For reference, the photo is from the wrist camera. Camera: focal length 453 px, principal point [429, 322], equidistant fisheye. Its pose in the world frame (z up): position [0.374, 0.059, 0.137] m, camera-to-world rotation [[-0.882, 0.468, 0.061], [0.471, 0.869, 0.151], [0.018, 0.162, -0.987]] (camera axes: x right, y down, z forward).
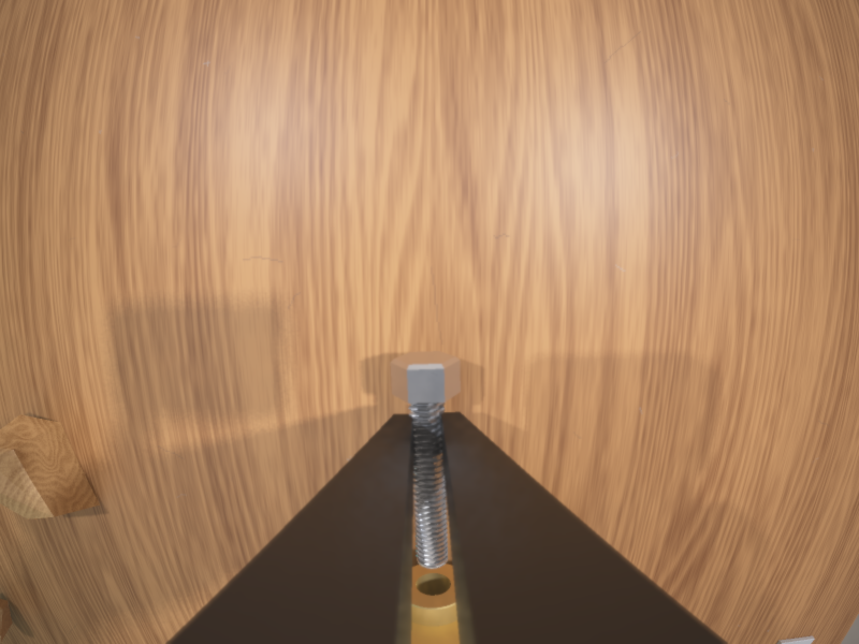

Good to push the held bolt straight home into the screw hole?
Yes. It's lined up and straight, so slide it straight in.

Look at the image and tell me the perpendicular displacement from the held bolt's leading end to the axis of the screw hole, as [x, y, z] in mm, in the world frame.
[0.0, 0.0, 0.4]

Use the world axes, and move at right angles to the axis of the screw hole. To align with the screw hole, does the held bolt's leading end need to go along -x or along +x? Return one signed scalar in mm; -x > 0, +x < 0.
0.0

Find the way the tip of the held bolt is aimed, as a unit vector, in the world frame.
[0.44, 0.90, 0.00]

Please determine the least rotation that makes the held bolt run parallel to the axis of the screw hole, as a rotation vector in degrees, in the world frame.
[0, 0, 0]

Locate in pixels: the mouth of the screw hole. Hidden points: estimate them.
[433, 584]

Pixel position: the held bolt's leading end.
[432, 559]

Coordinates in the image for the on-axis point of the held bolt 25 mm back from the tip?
[429, 493]

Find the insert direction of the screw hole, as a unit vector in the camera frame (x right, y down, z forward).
[0.03, 0.99, 0.16]

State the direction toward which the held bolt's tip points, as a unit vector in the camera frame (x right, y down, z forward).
[0.03, 0.99, 0.16]

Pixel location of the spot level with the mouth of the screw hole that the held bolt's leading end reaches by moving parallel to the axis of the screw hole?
[433, 583]

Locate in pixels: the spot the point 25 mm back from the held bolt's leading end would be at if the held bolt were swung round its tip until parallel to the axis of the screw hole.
[429, 493]

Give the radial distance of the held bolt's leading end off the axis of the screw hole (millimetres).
0.4
